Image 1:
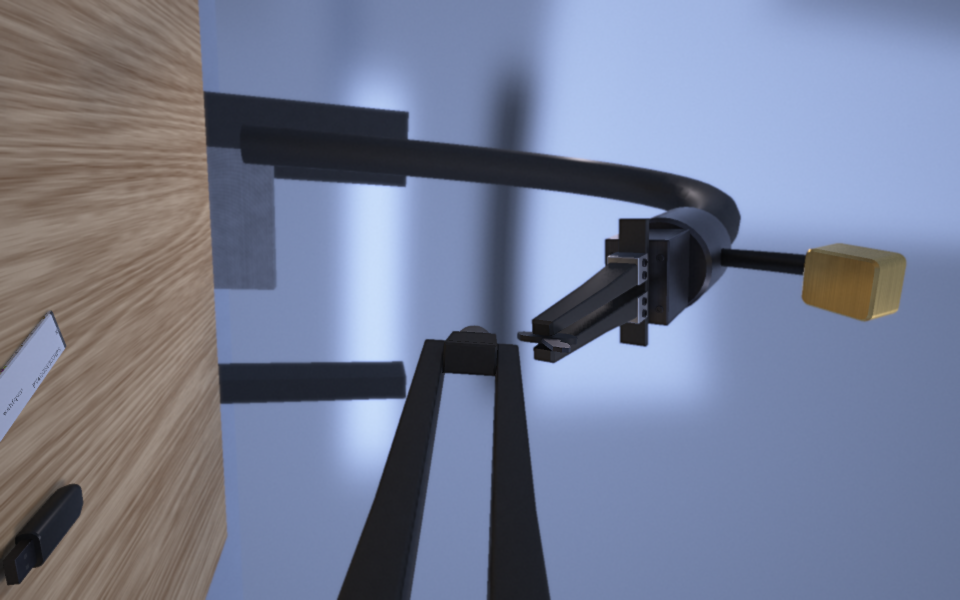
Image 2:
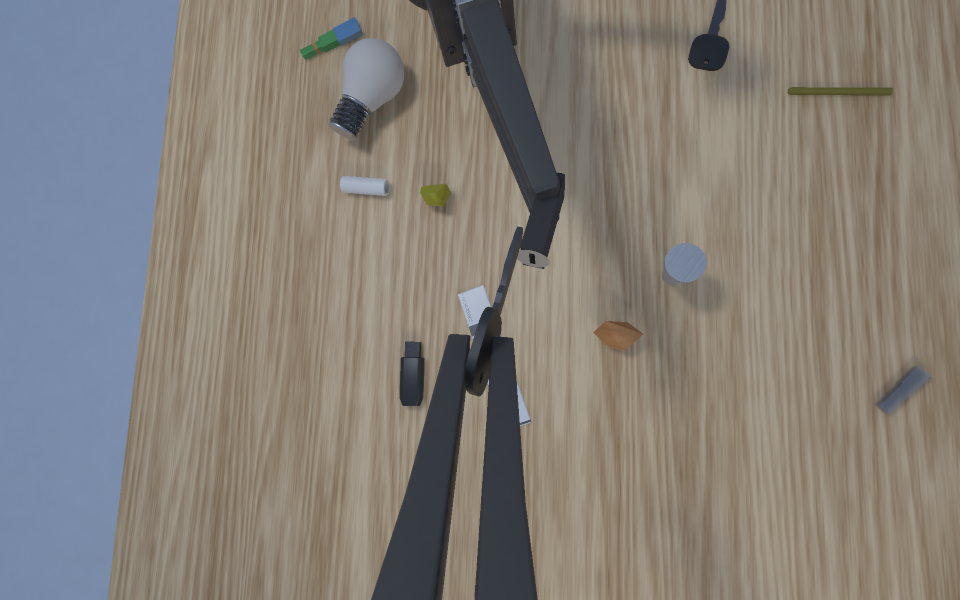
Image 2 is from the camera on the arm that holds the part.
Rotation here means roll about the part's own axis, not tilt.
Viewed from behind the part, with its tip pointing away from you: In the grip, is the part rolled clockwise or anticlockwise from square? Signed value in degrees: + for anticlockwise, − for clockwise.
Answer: 8
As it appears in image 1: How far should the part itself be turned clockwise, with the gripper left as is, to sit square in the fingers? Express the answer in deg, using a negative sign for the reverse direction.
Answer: -8
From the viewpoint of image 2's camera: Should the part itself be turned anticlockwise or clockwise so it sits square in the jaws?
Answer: clockwise
